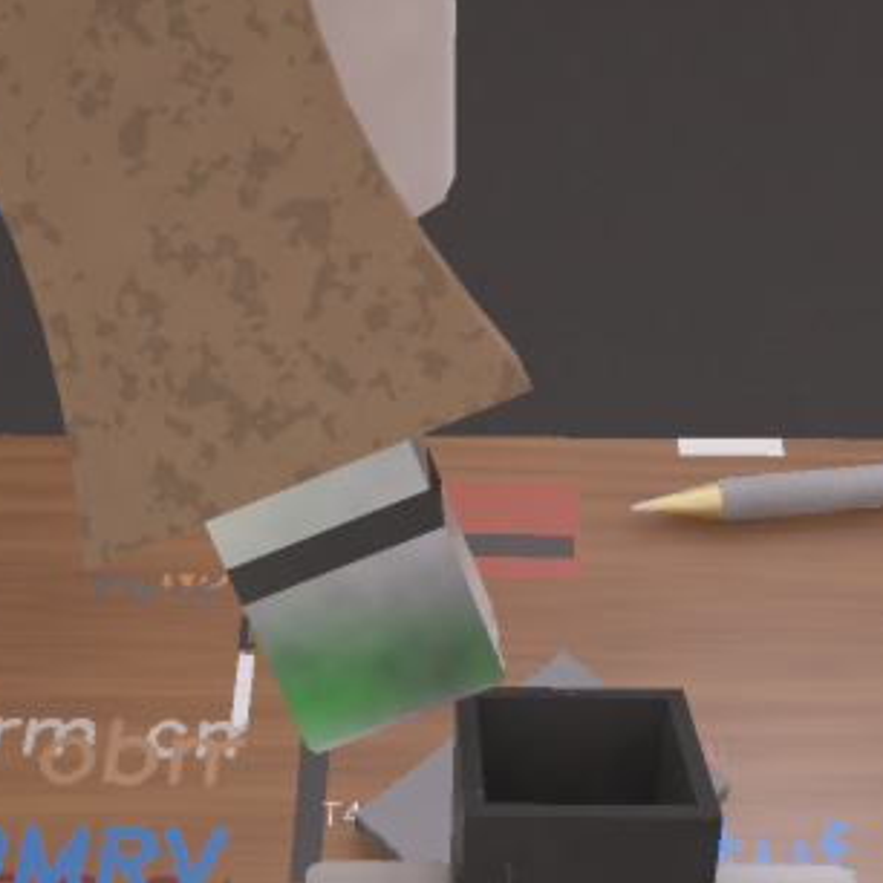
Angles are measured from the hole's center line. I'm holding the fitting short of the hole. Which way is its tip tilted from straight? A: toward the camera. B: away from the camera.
A
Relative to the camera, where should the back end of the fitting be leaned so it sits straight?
Toward the camera
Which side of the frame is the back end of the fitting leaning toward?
Left
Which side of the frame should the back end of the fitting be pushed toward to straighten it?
Right
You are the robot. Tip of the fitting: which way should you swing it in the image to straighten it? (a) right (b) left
b
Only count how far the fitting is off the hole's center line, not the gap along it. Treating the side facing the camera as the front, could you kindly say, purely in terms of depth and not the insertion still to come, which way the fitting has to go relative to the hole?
Toward the back
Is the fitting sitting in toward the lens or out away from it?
in
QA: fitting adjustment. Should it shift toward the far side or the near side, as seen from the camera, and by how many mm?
Far side, 1.6 mm
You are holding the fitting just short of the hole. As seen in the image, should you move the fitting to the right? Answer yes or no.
Yes
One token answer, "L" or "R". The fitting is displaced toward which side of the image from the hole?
L
